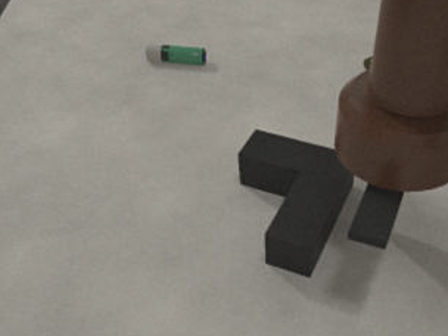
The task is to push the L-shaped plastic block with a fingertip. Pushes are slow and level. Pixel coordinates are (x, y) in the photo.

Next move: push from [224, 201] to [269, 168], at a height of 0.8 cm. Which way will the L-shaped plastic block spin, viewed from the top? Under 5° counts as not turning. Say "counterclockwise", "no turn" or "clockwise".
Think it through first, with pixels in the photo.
In the photo, it goes mostly right.
The center of mass is at [300, 192]. Projected to the push's height, it's at [300, 197].
The push's line passes above the center of mass.
Pushing right, above the center of mass, turns it clockwise.
Answer: clockwise
